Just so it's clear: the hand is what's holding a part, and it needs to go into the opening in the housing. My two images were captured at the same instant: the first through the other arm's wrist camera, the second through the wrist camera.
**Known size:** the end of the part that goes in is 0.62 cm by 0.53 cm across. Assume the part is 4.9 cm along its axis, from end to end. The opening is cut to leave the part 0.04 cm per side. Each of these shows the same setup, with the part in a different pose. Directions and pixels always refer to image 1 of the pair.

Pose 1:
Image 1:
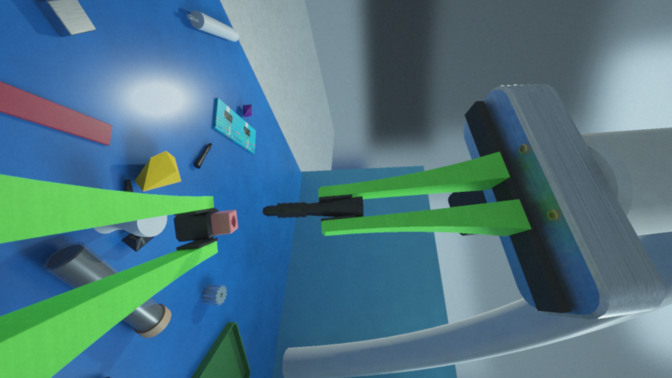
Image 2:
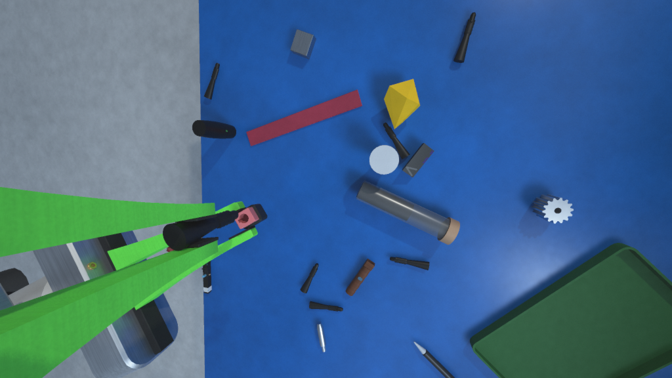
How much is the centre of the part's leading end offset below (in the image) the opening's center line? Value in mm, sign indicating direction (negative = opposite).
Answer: -3.5
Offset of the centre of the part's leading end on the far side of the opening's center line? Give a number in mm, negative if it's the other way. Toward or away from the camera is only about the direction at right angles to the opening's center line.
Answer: 2.0
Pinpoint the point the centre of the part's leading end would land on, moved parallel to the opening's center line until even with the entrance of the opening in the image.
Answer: (234, 213)

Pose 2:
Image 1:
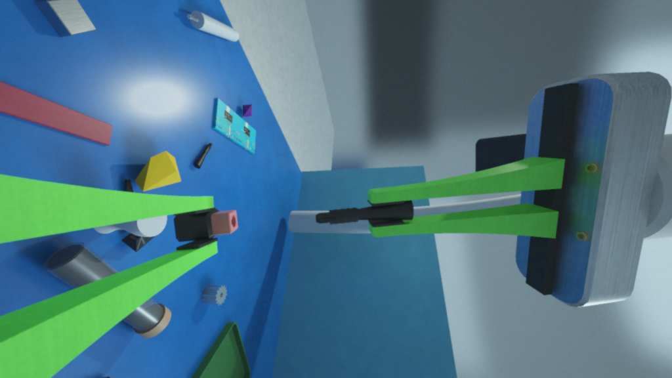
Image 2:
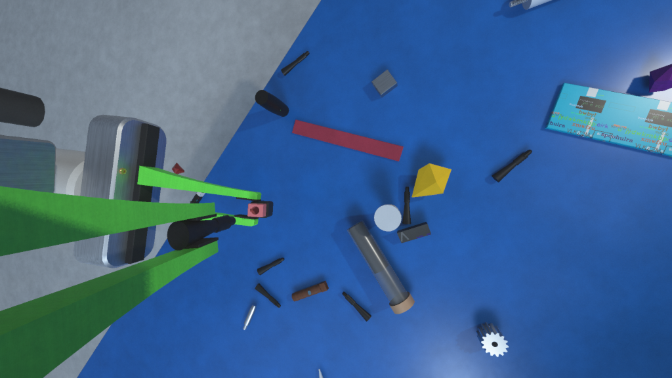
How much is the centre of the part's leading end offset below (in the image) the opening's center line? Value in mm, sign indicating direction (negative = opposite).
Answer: 2.6
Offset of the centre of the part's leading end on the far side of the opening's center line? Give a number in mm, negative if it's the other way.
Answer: 0.6
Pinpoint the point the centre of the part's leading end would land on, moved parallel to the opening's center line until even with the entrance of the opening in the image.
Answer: (234, 226)

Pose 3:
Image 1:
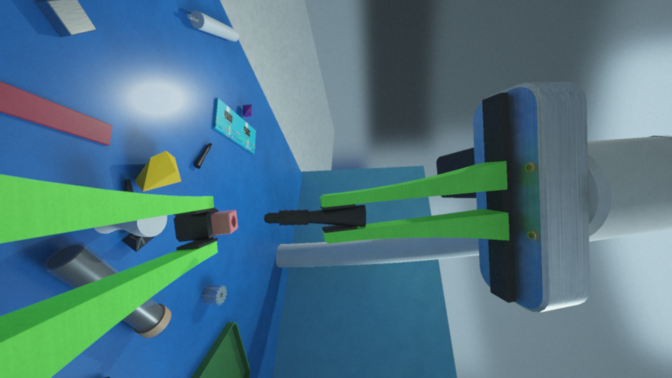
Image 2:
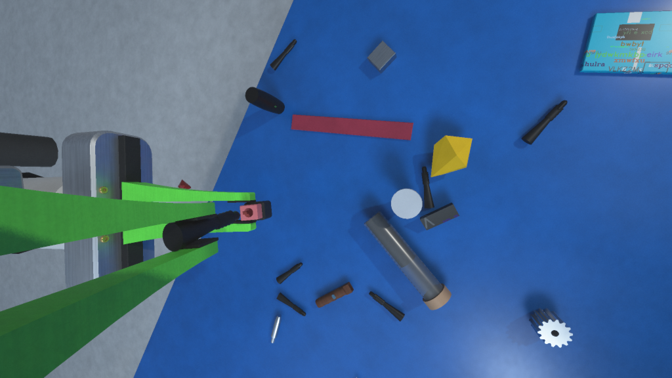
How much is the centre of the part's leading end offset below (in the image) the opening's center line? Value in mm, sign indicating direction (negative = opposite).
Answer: 0.0
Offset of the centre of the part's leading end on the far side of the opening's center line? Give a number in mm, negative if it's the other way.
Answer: -0.2
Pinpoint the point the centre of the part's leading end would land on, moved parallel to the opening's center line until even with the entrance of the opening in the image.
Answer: (233, 221)
